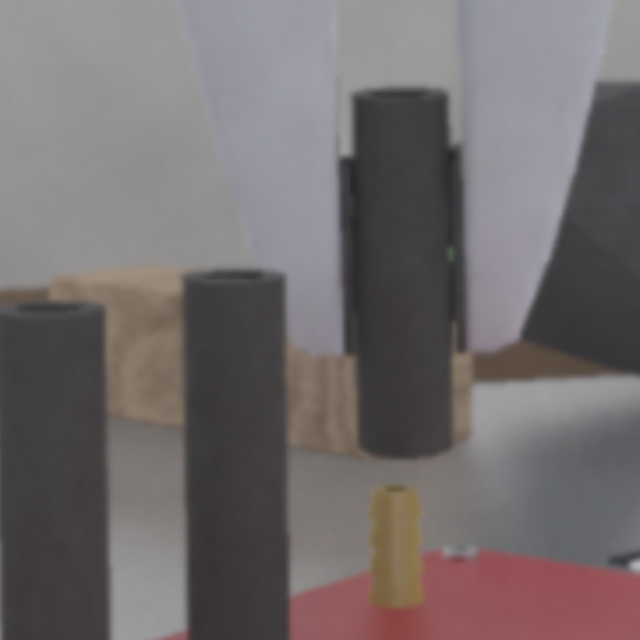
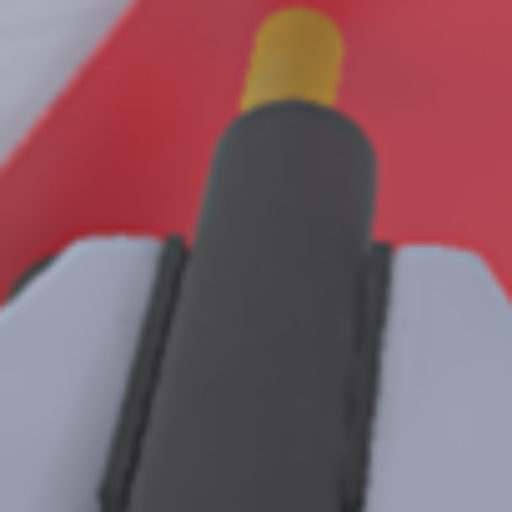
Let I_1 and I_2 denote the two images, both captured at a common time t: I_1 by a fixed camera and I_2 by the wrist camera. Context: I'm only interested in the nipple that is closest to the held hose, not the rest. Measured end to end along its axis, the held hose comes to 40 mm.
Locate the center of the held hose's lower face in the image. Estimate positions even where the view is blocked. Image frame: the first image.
(405, 447)

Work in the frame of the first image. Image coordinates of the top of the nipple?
(394, 488)

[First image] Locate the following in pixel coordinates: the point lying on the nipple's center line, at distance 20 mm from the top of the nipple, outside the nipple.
(393, 313)

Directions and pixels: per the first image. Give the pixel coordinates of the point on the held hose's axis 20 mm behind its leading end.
(403, 273)

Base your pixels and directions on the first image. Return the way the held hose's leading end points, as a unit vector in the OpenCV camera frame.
[0.02, 0.99, 0.16]

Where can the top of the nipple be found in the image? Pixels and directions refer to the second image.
(282, 132)

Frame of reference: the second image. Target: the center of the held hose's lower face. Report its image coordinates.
(295, 168)

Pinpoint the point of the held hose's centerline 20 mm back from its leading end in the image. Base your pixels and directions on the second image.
(262, 360)

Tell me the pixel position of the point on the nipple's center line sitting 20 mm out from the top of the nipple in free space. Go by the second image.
(251, 293)

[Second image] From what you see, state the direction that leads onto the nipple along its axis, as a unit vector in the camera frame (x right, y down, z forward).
[-0.06, -0.36, 0.93]

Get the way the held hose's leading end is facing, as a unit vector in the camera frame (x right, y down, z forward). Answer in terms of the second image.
[-0.05, -0.42, 0.91]

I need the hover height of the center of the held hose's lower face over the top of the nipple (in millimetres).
4.8

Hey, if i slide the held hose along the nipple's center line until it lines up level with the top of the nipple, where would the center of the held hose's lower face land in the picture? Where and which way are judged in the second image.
(302, 133)

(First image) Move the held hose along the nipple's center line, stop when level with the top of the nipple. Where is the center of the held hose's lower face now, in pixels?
(406, 488)

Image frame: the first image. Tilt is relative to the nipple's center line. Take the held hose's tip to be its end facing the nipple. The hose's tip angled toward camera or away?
away

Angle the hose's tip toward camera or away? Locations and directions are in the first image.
toward

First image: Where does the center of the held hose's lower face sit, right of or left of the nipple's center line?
Right

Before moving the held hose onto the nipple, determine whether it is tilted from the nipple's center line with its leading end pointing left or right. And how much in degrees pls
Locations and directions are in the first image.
0 degrees
